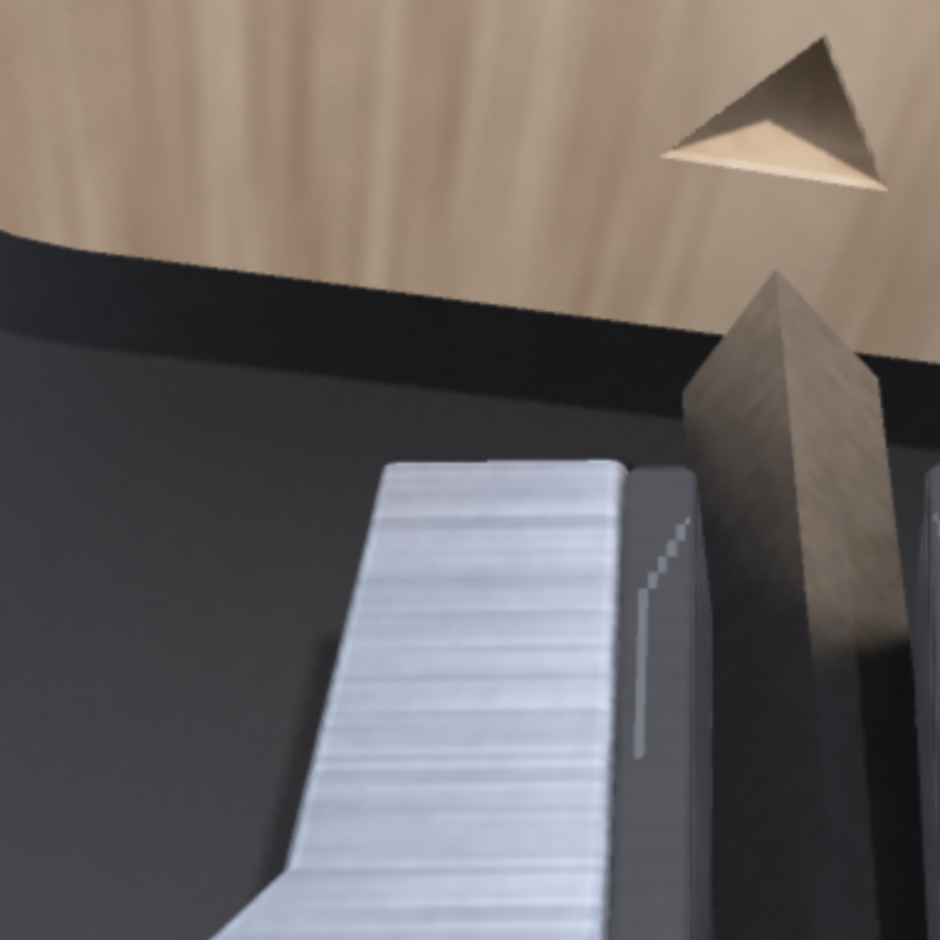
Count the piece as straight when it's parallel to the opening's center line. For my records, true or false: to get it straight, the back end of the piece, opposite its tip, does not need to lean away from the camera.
False

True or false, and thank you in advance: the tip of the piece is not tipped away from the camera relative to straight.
False

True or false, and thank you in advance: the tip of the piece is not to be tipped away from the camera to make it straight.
True

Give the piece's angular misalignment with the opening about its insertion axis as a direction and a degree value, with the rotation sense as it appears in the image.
anticlockwise 14 deg

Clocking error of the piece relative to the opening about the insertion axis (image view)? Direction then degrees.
CCW 14 deg

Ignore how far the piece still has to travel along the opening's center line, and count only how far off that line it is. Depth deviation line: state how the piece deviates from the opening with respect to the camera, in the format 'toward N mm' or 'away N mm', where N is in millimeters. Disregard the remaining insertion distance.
away 3.4 mm

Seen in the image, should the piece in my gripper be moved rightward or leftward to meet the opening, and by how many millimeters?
Rightward, 0.6 mm

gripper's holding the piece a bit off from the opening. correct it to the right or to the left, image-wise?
to the right

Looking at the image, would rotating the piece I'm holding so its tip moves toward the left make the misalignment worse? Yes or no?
Yes
